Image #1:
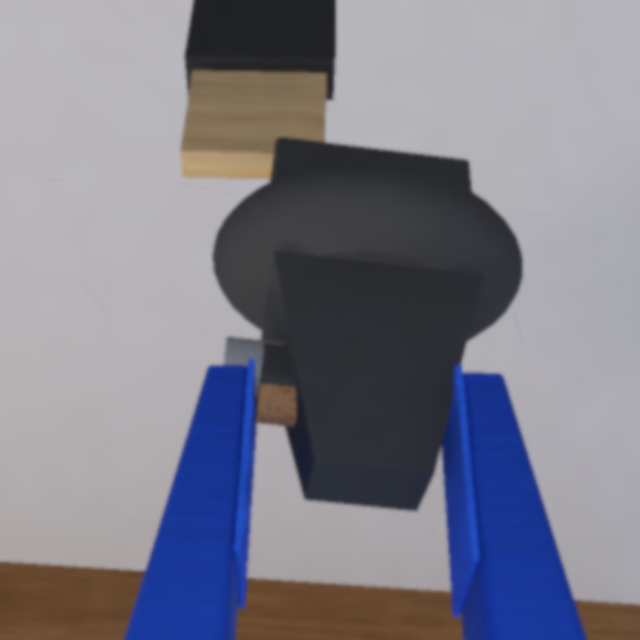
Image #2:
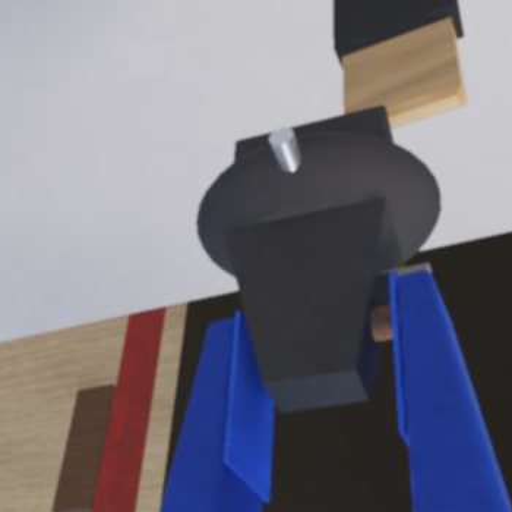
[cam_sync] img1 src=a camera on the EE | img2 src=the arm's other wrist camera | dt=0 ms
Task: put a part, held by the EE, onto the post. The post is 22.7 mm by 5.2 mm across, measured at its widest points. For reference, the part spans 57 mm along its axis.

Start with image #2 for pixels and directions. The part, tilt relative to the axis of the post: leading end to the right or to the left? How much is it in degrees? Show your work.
Leading end at [315, 146]
50 mm back along its center line: [316, 354]
If it were straight, that would be at [313, 354]
The difference has a component of 2.7 px to the right
At about 6.27 px/mm, that's 2.7 / 6.27 = 0.4 mm
Its back end leans asin(0.4 / 50) = 0° that way
Answer: 0 degrees

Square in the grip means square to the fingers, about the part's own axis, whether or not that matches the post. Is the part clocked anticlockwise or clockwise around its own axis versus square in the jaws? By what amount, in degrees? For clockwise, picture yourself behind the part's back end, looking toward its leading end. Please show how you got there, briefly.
Across its leading end, its midline runs from [244, 163] to [391, 129]
Square in the fingers, that would run from [247, 169] to [389, 122]
So it's rolled about 6° clockwise
Answer: Clockwise, 6 degrees

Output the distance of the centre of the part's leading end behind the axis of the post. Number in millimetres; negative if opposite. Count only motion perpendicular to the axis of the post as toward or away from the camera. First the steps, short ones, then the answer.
Image #2: leading end at [315, 146], post at [405, 117]
Image #1: leading end at [366, 178], post at [252, 171]
Let g be the gap along the axis, d the offset away from image #2's camera, and s the offset to the right in image #2
s ≈ -17.3 mm
In image #2 it looks 2.9 mm out along the axis: 0.62 g + 0.78 d + 0.07 s = 2.9
In image #1 it looks -0.5 mm out along the axis: 0.64 g - 0.75 d - 0.16 s = -0.5
Solving: g = 0.6 mm, d = 4.8 mm
Answer: 4.8

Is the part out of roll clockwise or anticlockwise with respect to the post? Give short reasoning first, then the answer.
Across its leading end, its midline runs from [244, 163] to [391, 129]
Matched to the post, that would run from [247, 169] to [389, 122]
So it's rolled about 6° clockwise
Answer: Clockwise

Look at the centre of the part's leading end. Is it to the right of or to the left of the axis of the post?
Left

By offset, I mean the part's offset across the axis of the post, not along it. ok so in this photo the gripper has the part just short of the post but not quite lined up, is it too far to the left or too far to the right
too far to the left
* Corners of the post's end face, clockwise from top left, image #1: [187, 163], [316, 166], [315, 179], [189, 176]
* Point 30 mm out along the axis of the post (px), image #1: [240, 313]
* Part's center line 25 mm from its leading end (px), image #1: [366, 295]
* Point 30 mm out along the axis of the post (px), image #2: [415, 233]
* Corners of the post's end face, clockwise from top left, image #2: [352, 129], [456, 95], [459, 105], [356, 139]
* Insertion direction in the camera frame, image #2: [0.05, -0.81, 0.58]
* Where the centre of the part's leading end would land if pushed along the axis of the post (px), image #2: [315, 145]
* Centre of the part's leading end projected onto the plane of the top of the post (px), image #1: [366, 176]
